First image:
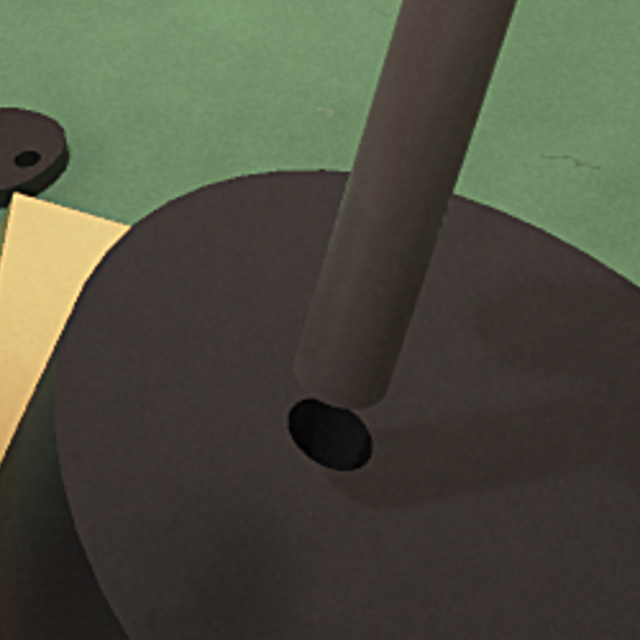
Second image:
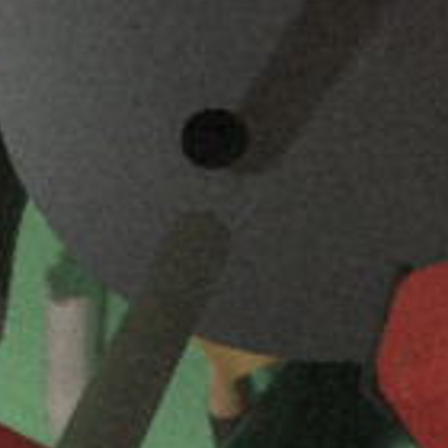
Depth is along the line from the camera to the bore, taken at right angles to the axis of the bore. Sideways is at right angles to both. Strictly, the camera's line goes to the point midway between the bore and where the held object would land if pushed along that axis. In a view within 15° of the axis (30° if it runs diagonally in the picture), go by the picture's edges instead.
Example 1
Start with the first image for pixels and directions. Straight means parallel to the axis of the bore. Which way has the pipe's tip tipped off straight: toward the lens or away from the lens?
Toward the lens, by 2°.
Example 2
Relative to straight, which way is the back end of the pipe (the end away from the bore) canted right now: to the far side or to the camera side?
Far side
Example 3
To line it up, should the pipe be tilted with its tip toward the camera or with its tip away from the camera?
Tilt it 2° with its tip away from the camera.
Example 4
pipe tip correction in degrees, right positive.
-11
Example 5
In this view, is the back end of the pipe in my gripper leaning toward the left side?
Yes
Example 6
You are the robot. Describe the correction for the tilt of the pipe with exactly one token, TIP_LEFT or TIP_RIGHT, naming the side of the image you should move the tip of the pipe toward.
TIP_LEFT
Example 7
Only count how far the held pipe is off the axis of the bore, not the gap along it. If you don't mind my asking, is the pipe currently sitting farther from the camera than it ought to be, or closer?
closer
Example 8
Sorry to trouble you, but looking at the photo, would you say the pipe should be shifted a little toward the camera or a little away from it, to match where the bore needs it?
away
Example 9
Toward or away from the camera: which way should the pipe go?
Away from the camera
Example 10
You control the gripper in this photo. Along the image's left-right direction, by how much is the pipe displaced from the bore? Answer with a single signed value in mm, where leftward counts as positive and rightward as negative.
+2 mm
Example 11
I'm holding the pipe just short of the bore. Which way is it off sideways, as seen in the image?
Left.
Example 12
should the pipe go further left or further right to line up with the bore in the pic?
further right
